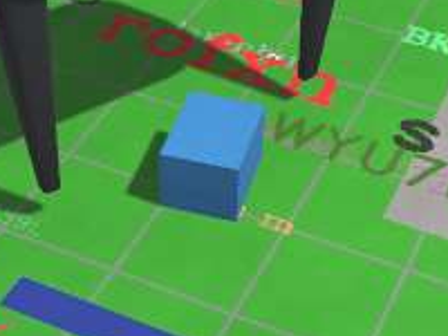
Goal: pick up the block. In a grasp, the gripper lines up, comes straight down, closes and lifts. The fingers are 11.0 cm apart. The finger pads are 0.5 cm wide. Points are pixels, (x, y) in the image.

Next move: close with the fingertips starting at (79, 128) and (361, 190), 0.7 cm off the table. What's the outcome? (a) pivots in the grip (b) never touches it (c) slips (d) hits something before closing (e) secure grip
e
